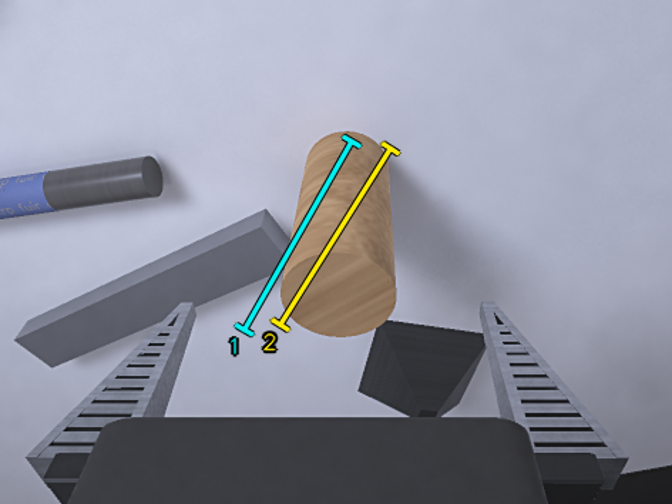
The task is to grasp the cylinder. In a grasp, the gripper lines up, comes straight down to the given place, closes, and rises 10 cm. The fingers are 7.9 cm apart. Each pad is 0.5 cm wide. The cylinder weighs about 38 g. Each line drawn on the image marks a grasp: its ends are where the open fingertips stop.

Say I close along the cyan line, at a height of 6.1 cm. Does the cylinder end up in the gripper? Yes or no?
No
